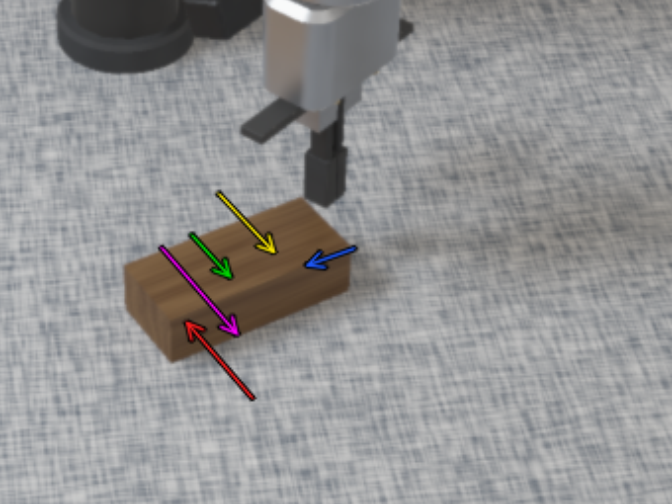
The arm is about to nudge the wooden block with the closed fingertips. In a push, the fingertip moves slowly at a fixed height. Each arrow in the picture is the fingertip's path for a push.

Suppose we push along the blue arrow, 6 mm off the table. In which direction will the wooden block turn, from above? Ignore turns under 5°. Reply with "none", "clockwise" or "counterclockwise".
none
